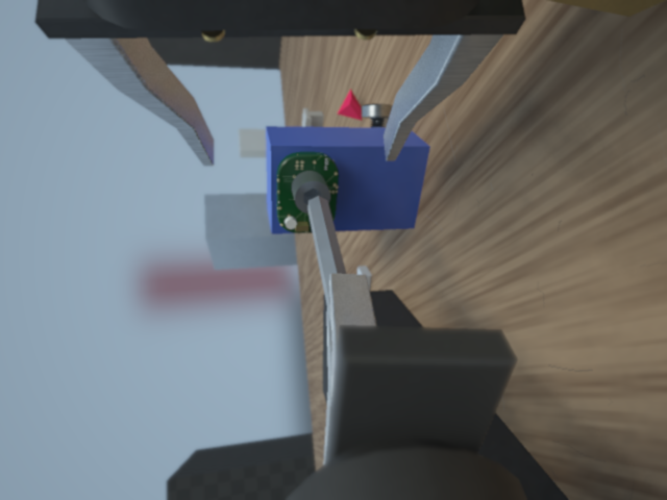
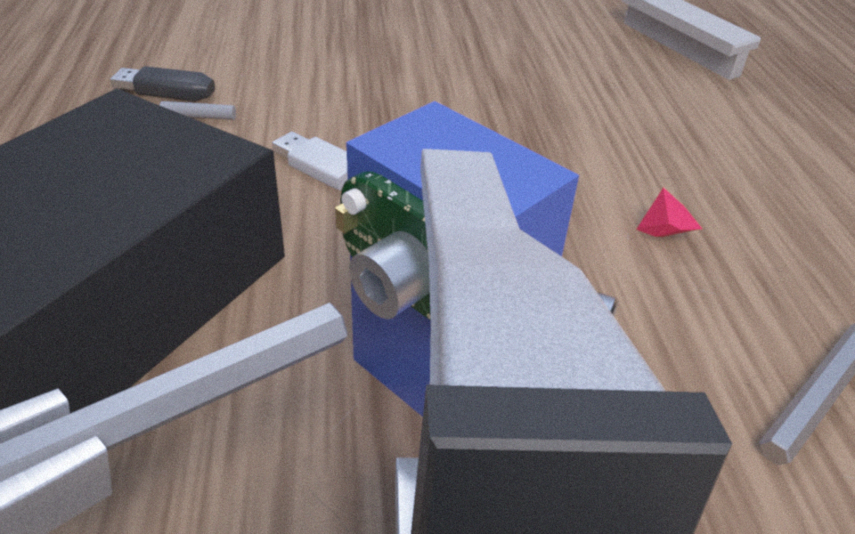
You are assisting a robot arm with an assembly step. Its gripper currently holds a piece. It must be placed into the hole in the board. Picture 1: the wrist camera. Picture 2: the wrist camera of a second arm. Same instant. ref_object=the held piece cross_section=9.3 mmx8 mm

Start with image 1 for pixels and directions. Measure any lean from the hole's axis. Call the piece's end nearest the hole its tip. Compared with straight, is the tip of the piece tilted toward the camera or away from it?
The tip is tilted 8° toward the camera.
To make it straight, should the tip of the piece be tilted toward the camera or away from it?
The tip should be tilted 8° away from the camera.
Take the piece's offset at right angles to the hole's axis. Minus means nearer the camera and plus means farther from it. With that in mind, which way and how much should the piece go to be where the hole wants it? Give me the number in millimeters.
+3 mm
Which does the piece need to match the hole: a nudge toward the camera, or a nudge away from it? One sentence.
It needs a nudge away from the camera.
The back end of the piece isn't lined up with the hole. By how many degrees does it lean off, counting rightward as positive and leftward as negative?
-5°
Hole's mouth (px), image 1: [312, 197]
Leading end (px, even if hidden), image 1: [317, 204]
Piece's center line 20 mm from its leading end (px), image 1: [324, 233]
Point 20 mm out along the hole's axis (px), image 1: [320, 218]
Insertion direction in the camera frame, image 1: [-0.21, -0.54, 0.82]
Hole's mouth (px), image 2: [373, 287]
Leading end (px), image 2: [337, 322]
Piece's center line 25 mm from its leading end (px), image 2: [228, 370]
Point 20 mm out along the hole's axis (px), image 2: [302, 331]
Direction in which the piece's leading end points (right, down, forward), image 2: [0.80, -0.34, 0.49]
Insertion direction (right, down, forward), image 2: [0.70, -0.44, 0.56]
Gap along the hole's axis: 13 mm
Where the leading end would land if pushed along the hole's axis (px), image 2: [382, 293]
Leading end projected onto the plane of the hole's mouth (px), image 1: [312, 191]
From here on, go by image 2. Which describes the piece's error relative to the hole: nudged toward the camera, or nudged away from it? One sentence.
It's nudged toward the camera.
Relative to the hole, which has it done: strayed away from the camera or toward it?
toward
